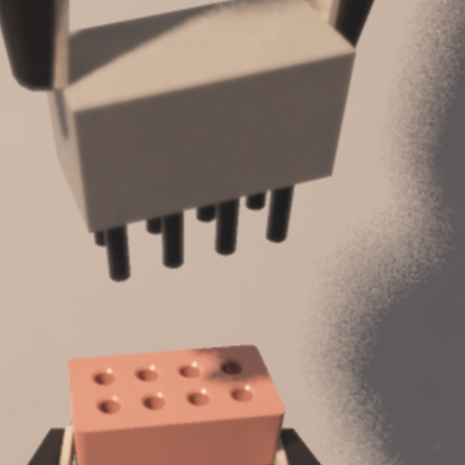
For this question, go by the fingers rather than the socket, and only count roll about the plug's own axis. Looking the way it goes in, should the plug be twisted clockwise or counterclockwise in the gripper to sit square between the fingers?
It should be twisted counterclockwise in the gripper.
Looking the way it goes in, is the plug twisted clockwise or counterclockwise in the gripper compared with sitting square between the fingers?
It's twisted clockwise in the gripper.
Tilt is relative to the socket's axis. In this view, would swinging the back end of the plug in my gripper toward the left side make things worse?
Yes
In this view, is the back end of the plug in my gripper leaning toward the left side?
Yes
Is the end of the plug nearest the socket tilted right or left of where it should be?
right
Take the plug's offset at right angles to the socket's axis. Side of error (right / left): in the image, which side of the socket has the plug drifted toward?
Right
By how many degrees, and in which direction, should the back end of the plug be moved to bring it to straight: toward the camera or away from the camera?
12°, away from the camera
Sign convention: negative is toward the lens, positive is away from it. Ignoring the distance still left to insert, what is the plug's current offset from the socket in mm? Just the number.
-3.6
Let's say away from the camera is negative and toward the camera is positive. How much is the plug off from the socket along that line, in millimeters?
+3.6 mm
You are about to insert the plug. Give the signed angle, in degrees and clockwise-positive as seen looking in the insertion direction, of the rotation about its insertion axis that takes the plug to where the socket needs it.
+8°
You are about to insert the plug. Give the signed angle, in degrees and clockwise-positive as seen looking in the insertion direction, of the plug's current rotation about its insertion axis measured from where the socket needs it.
-8°
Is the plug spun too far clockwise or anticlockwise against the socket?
anticlockwise
